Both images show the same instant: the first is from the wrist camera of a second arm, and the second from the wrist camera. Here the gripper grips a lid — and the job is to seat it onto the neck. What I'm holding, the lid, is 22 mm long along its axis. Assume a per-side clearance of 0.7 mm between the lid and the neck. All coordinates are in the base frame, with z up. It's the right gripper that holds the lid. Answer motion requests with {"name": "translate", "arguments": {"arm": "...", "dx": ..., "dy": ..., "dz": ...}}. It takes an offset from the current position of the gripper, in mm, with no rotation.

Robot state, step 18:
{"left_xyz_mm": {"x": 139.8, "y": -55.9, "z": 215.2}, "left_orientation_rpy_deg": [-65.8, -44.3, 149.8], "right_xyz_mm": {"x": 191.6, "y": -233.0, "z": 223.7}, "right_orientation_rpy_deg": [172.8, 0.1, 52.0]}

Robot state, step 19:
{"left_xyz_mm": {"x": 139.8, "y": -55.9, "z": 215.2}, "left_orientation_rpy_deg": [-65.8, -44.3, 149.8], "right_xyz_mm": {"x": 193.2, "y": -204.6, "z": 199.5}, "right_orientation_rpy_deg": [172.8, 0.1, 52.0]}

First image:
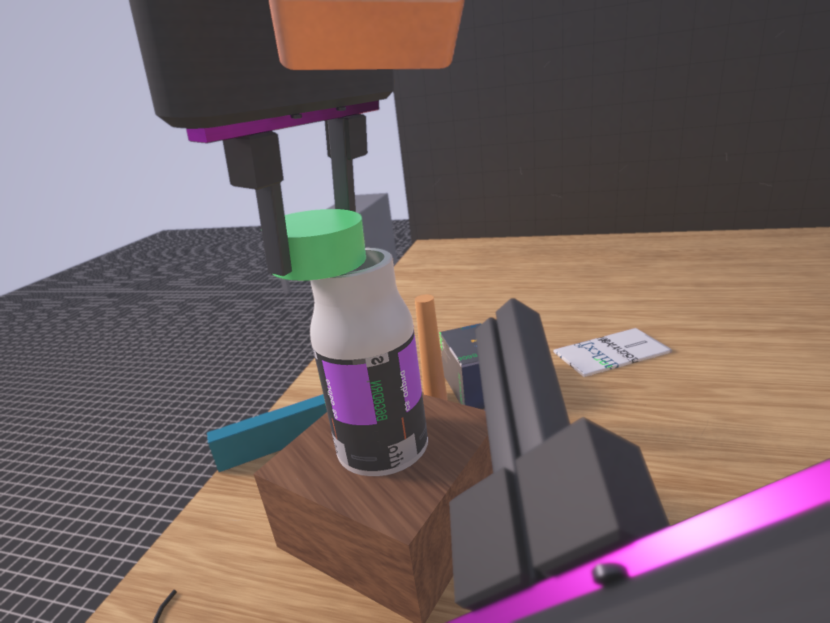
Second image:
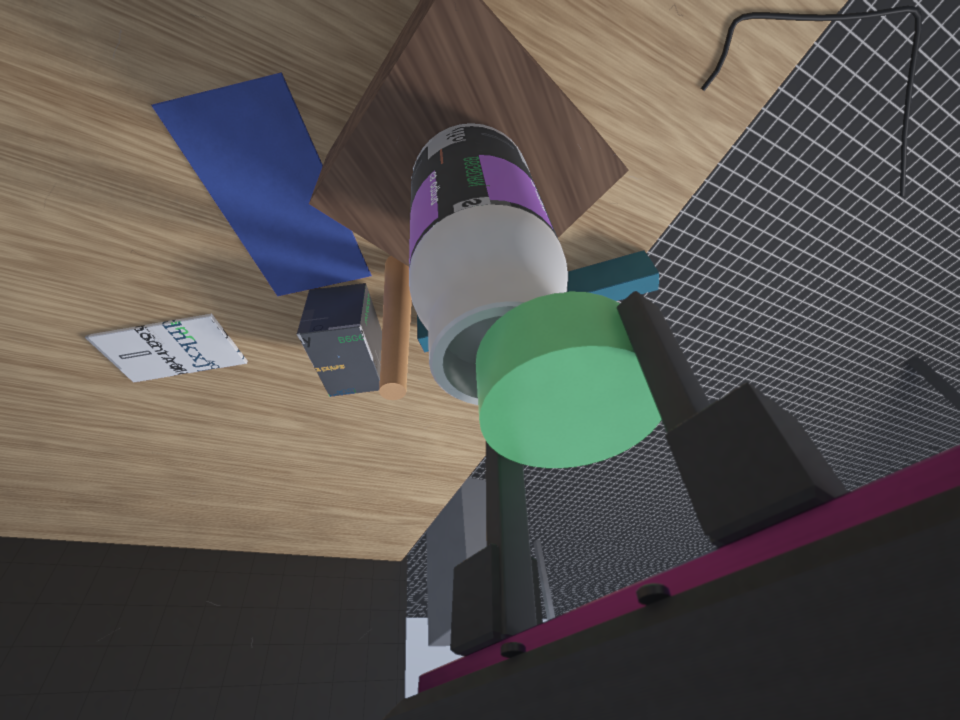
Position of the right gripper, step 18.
{"x": 191.6, "y": -233.0, "z": 223.7}
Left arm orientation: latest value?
[-65.8, -44.3, 149.8]
